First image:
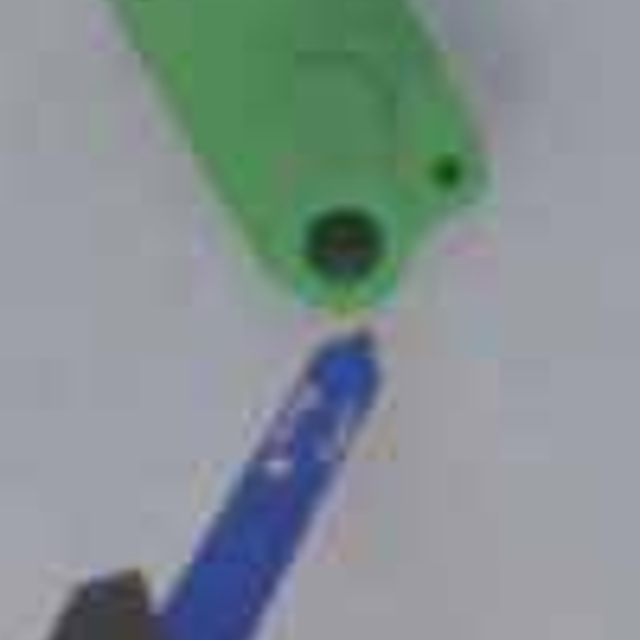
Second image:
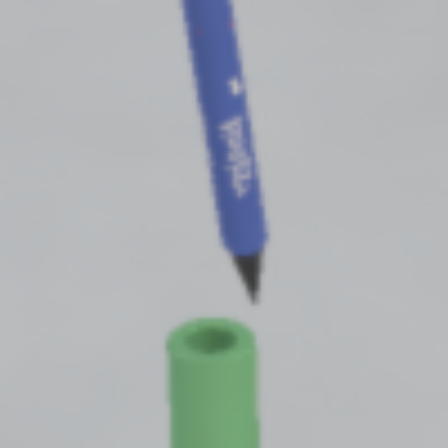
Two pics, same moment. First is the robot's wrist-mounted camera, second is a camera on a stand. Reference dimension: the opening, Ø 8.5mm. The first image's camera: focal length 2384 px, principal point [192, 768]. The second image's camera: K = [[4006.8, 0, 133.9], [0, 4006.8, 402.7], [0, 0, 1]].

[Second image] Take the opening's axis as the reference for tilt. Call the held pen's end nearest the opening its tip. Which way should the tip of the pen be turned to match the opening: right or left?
Left
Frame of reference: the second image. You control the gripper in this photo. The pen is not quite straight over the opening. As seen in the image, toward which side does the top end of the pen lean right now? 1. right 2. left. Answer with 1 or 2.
2
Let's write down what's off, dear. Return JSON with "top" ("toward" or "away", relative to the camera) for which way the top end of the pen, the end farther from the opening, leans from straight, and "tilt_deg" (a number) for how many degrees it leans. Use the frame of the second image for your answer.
{"top": "toward", "tilt_deg": 12.6}
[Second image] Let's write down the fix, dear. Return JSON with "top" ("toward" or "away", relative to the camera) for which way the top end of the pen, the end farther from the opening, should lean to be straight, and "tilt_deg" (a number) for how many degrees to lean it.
{"top": "away", "tilt_deg": 12.6}
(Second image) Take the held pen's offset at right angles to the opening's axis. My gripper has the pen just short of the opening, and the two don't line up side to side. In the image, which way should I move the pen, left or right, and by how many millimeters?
Left, 7.4 mm
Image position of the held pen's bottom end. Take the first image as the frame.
[369, 331]
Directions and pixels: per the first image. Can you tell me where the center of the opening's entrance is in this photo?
[344, 247]
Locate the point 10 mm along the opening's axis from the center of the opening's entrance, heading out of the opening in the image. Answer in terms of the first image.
[349, 279]
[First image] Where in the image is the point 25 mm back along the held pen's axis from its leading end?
[323, 413]
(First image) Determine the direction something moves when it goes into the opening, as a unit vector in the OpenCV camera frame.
[0.00, -0.51, 0.86]
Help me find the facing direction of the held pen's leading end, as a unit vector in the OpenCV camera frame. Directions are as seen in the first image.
[0.24, -0.47, 0.85]
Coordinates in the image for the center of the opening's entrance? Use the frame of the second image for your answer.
[211, 338]
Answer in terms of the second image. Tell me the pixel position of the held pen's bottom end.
[255, 302]
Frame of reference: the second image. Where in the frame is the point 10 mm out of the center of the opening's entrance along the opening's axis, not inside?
[209, 285]
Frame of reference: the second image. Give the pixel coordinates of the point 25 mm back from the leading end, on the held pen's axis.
[236, 187]
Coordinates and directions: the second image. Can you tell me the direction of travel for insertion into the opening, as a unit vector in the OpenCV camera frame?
[0.04, 0.85, 0.52]
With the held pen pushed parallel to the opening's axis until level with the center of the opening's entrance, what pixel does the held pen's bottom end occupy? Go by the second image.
[256, 336]
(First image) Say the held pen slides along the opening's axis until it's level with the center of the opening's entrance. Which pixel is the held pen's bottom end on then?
[365, 310]
